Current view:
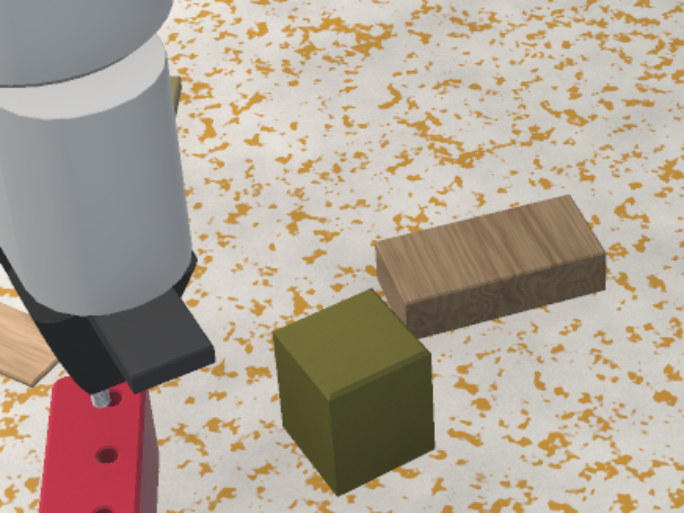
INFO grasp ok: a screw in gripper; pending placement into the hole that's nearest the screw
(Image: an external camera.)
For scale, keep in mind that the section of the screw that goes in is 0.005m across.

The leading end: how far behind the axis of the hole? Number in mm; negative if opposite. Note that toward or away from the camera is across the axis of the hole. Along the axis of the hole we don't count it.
-2

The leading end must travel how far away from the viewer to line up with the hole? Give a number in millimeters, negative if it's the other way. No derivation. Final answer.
+2

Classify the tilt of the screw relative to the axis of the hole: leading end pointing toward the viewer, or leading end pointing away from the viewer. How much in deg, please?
Unclear from this view: somewhere between 19° toward and 10° away. A closer look or another angle would help.

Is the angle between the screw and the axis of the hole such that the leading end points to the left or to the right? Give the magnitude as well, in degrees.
Unclear from this view: probably between 10° left and 19° right. I'd look again from closer, or from another side.
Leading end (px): [101, 402]
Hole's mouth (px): [112, 397]
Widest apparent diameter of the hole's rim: 21 px
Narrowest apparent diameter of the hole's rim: 14 px
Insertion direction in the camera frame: [0.01, 0.80, 0.60]
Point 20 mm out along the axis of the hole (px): [102, 345]
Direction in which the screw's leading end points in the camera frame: [0.01, 0.80, 0.60]
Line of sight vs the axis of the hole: 46°
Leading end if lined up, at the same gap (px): [111, 394]
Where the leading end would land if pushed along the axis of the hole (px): [102, 405]
